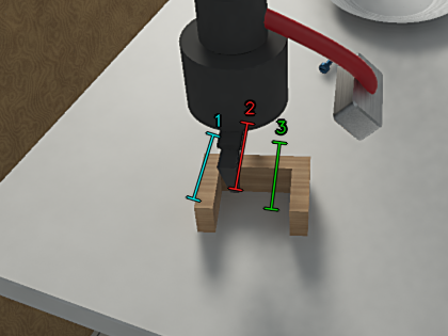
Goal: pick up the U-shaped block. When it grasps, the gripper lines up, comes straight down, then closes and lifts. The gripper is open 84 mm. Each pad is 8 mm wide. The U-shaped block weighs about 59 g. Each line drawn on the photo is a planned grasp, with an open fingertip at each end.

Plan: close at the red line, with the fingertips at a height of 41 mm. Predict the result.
The fingers miss it, and close on air.
